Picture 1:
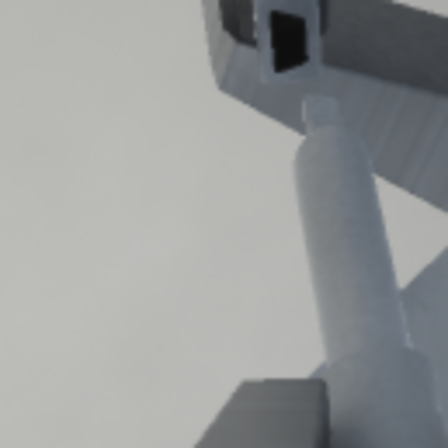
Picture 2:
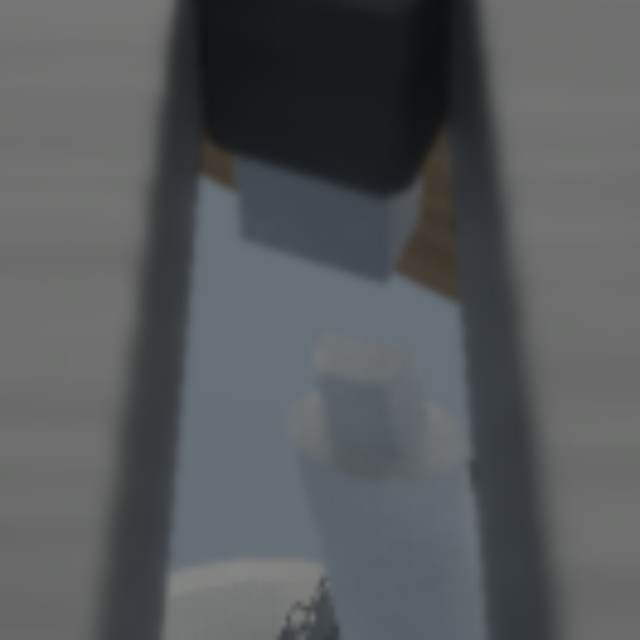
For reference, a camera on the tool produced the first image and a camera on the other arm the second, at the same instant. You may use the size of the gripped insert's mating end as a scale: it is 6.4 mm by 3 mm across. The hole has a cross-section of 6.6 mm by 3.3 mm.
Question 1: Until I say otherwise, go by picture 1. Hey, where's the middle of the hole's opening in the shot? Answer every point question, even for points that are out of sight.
(289, 41)
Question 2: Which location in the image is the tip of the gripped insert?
(321, 117)
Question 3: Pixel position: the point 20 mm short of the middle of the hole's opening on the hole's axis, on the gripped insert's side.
(309, 179)
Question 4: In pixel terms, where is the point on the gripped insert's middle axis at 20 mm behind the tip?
(357, 299)
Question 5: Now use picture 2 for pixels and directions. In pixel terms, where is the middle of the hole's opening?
(330, 229)
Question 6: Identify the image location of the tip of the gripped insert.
(358, 360)
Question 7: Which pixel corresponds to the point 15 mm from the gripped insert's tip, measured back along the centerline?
(394, 522)
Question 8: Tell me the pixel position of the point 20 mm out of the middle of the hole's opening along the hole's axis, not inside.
(334, 434)
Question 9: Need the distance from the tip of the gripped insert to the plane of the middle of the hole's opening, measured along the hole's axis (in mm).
8
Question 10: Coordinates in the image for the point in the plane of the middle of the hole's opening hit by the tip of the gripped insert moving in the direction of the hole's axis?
(357, 267)
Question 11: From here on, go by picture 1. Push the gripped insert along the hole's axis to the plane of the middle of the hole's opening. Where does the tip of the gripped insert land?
(312, 63)
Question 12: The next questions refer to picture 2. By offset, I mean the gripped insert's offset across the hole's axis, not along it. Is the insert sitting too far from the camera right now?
No
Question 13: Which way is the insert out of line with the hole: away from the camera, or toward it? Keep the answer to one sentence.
It is out of line toward the camera.
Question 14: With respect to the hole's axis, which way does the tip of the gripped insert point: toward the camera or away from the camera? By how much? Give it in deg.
6° away
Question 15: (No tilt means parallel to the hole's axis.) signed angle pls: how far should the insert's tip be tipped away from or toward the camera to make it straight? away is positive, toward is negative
-6°
